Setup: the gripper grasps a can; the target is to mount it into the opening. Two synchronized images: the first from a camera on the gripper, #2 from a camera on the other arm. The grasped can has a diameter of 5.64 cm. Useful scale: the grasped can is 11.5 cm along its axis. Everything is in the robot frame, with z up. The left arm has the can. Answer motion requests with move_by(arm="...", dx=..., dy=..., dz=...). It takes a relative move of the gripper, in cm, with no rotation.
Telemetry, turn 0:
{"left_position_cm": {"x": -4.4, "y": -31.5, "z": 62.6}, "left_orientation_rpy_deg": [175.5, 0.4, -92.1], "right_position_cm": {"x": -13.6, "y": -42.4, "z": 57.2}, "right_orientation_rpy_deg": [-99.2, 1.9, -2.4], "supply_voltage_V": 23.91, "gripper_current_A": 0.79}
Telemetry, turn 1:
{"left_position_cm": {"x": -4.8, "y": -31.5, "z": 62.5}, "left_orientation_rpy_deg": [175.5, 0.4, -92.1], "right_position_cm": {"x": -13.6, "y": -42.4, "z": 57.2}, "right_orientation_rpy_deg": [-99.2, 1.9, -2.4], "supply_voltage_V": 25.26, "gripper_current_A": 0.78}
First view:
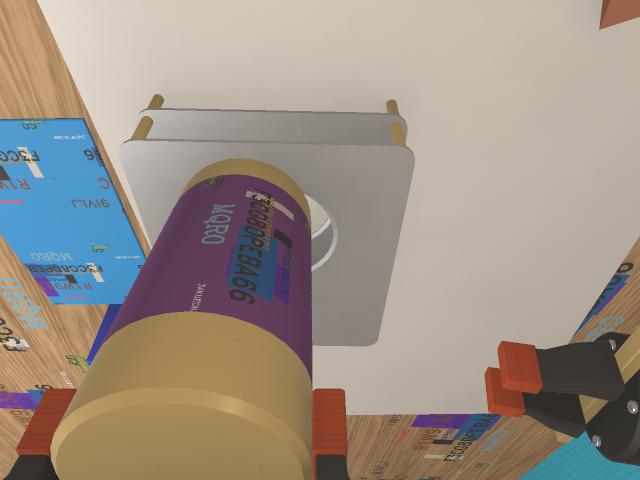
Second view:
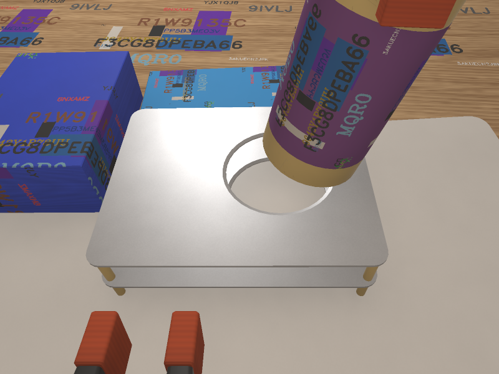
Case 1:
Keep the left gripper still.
move_by(arm="left", dx=0.0, dy=0.0, dz=0.0)
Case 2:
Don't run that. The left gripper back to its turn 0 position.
move_by(arm="left", dx=0.4, dy=0.0, dz=0.1)
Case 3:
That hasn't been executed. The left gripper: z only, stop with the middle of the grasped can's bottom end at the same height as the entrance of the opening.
move_by(arm="left", dx=0.0, dy=0.0, dz=-0.7)
